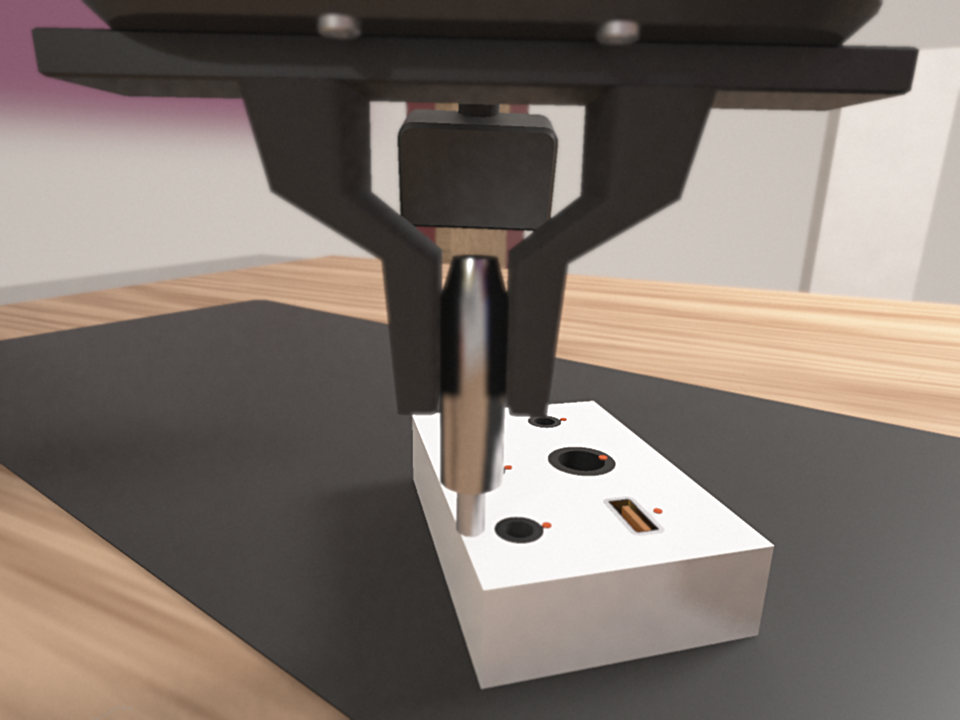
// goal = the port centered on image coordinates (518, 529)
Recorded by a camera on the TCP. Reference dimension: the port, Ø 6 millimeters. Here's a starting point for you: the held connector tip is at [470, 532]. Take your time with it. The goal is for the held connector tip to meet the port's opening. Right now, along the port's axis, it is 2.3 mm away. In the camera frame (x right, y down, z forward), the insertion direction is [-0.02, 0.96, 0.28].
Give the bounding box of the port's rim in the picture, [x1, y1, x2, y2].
[503, 521, 534, 538]

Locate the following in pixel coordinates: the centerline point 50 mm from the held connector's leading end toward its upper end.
[475, 263]

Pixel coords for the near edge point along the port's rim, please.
[519, 538]

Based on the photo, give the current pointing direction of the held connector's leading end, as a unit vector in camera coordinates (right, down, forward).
[-0.02, 0.96, 0.28]

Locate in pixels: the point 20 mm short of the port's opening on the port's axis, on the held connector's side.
[522, 435]

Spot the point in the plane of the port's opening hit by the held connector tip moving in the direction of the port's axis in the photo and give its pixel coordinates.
[470, 542]

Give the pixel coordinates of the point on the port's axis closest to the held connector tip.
[519, 519]

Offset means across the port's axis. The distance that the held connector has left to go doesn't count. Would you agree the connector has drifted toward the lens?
Yes

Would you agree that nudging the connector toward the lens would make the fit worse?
Yes

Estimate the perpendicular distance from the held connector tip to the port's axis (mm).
10.6 mm
